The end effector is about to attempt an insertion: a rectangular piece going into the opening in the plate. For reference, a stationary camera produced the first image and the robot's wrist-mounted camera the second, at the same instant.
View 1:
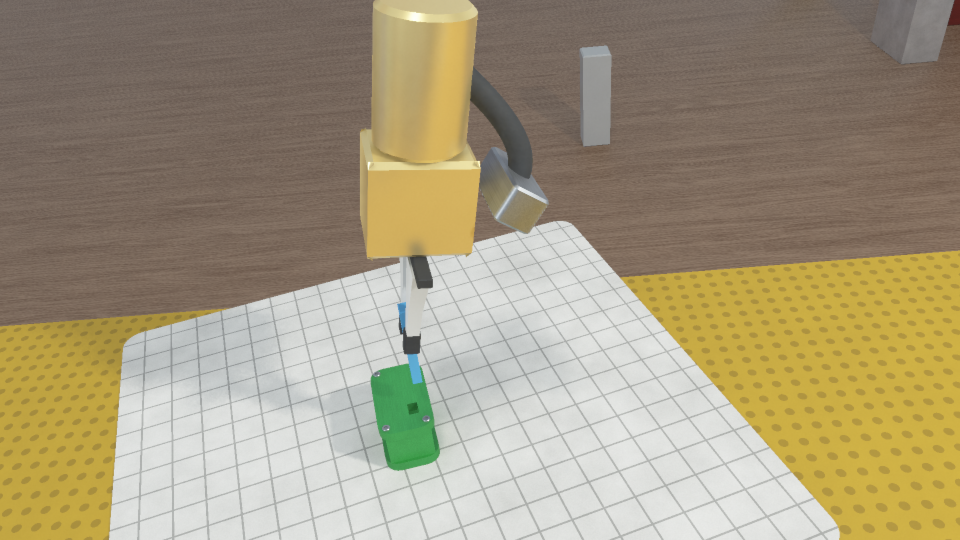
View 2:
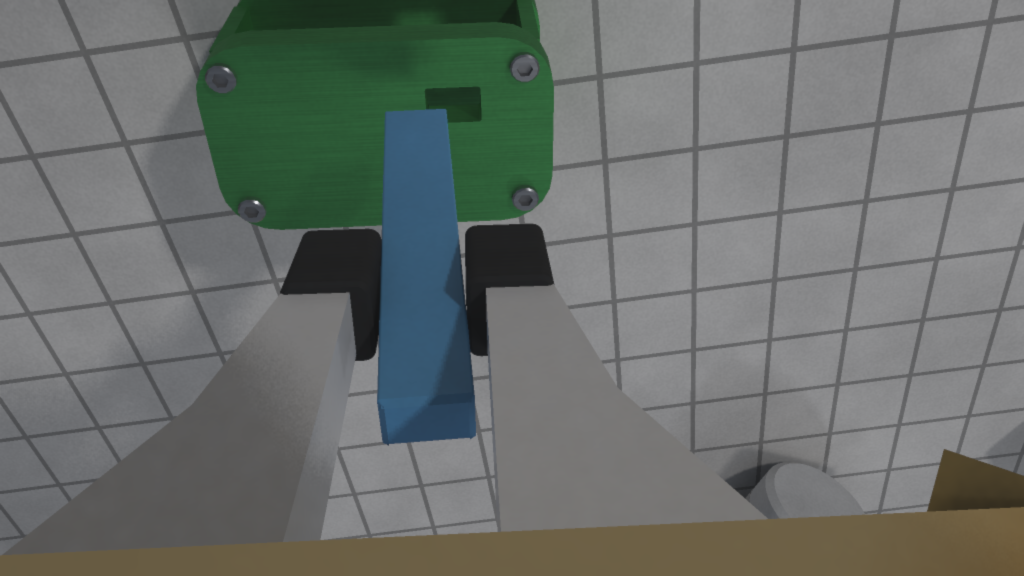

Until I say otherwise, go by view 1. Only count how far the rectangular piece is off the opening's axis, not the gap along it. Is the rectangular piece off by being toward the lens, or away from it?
Away from the lens, 5.8 mm.
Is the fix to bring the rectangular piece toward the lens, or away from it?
Toward the lens, 5.8 mm.
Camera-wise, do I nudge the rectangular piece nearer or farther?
nearer
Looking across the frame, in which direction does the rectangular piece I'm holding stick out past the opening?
To the right.
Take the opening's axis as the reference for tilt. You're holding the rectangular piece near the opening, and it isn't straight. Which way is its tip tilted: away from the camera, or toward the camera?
away
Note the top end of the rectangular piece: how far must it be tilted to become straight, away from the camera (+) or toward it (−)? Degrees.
3°
